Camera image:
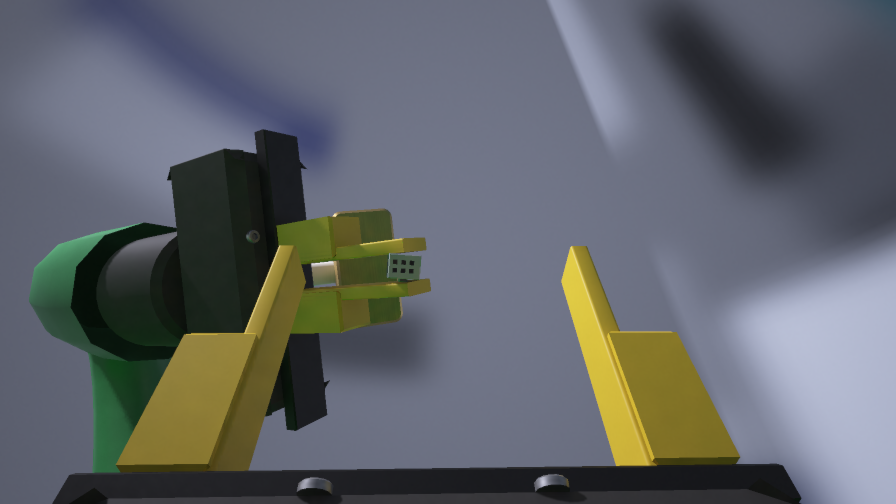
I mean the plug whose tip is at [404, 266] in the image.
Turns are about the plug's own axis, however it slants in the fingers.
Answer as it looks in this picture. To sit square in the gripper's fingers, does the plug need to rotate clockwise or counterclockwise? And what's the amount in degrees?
Counterclockwise, 10.3 degrees
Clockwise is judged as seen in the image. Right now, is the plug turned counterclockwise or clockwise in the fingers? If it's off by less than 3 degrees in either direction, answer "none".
Clockwise
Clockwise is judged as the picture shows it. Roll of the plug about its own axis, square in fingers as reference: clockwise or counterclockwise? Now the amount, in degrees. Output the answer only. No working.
Clockwise, 10.3 degrees
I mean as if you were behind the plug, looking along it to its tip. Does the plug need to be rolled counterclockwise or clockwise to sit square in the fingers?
Clockwise
